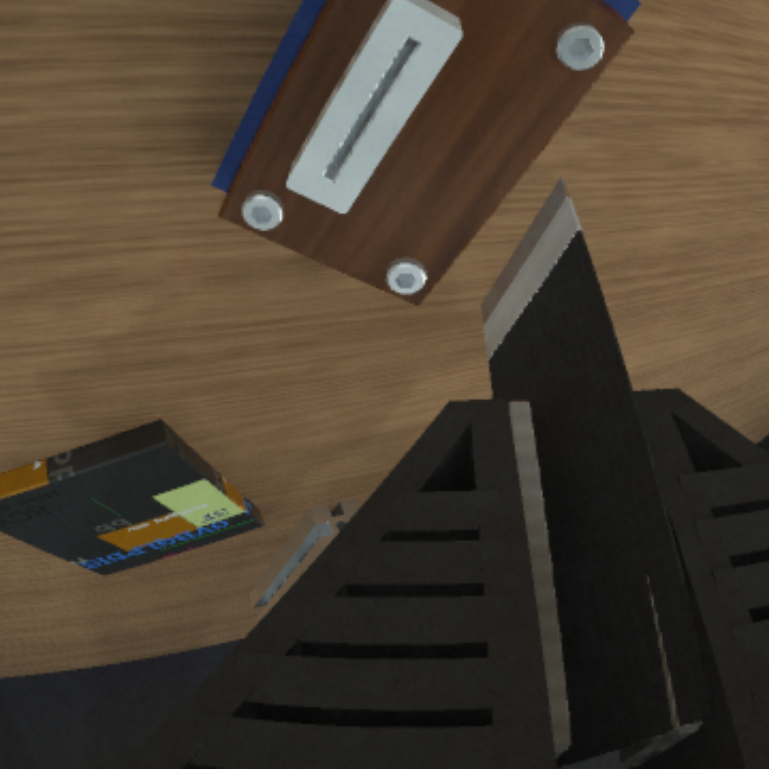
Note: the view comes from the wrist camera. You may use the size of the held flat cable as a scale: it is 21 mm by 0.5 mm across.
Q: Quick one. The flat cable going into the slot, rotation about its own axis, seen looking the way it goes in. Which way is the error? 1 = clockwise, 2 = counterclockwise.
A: 2
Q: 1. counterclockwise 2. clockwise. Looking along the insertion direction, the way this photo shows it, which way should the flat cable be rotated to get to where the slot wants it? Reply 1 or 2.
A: 2
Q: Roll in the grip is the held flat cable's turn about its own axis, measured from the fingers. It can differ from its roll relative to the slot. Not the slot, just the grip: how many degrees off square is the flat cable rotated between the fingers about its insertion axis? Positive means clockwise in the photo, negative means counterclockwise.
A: 24°
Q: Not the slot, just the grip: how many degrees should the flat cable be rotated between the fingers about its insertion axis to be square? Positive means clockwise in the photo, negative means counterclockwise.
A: -24°
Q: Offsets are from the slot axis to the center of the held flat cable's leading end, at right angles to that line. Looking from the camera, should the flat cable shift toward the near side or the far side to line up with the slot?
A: Near side
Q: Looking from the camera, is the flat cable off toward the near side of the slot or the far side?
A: Far side
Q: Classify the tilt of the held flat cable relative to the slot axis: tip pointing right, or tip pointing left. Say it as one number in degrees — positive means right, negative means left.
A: -1
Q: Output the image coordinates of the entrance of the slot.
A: [367, 113]
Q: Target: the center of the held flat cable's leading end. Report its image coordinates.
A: [520, 245]
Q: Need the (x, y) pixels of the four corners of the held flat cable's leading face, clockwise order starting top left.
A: [558, 179], [562, 181], [485, 303], [482, 302]
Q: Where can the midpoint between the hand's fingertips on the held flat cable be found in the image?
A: [556, 448]
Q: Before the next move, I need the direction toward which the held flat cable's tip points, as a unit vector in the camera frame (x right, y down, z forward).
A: [-0.01, -0.59, 0.80]
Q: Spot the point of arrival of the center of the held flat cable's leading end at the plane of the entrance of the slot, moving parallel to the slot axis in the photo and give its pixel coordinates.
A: [511, 204]
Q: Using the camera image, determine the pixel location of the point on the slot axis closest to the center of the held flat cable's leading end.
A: [362, 149]
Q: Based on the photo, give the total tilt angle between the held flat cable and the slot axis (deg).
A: 1 degree
